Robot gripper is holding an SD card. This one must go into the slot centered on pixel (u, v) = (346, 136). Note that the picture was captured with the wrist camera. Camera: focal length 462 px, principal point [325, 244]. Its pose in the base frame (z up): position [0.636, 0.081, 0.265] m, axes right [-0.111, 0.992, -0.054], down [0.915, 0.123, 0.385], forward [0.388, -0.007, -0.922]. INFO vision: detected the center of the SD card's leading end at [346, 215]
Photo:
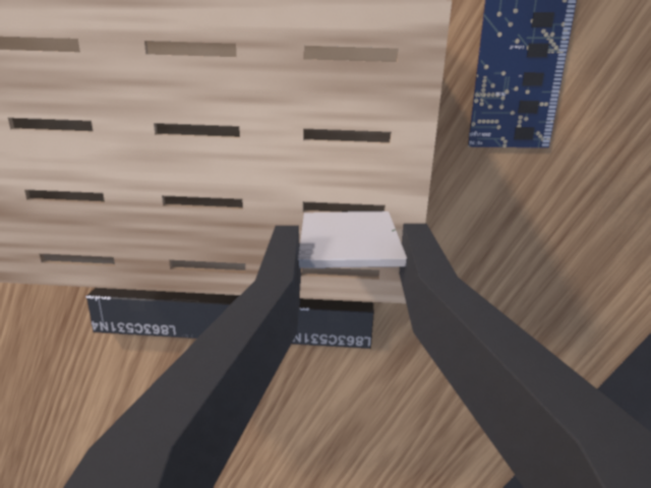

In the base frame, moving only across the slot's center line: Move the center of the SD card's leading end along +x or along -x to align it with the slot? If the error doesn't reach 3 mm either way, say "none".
-x

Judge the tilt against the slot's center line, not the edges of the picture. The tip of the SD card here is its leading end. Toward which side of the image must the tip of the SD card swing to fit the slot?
Right

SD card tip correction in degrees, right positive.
3

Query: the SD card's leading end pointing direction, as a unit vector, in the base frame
[0.00, -0.06, -1.00]

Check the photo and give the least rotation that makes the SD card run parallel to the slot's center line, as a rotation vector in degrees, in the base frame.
[3, 0, 0]

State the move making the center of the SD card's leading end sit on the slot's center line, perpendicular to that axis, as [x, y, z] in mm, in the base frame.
[-20.5, -2.6, 0.0]

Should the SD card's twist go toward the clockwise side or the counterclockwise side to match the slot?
clockwise

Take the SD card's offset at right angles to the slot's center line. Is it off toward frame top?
No

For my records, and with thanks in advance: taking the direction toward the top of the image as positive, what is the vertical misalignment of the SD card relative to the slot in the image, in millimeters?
-20.6 mm

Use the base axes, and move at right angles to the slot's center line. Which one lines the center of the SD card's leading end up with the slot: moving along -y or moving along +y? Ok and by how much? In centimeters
0.26 cm -y
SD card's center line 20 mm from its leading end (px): [349, 242]
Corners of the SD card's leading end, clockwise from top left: [304, 212], [388, 211], [388, 218], [304, 219]
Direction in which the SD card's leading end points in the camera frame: [0.00, -0.39, 0.92]

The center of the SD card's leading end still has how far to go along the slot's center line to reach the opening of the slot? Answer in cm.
Unclear from nearly end-on: roughly 0.30 to 1.80 cm. A look from the side would help.
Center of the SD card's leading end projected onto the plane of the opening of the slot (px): [346, 204]
